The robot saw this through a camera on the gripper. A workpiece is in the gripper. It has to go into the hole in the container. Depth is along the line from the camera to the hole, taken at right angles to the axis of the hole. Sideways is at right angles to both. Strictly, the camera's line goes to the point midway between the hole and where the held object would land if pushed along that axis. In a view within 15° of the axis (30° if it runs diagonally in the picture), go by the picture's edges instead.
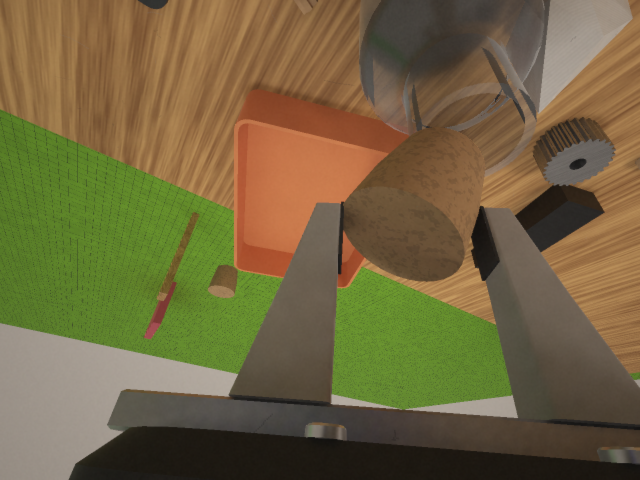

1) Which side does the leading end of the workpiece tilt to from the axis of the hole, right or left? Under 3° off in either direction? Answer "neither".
right
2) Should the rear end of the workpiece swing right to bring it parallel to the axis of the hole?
yes
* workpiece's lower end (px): (438, 166)
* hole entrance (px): (470, 139)
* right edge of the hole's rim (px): (525, 120)
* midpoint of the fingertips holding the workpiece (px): (408, 214)
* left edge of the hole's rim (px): (421, 156)
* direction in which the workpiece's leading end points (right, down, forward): [0.52, -0.70, 0.50]
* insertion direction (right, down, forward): [0.07, -0.81, 0.59]
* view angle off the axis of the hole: 39.8°
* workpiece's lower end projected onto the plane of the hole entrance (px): (432, 139)
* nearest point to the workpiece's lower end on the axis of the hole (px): (479, 167)
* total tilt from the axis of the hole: 26.9°
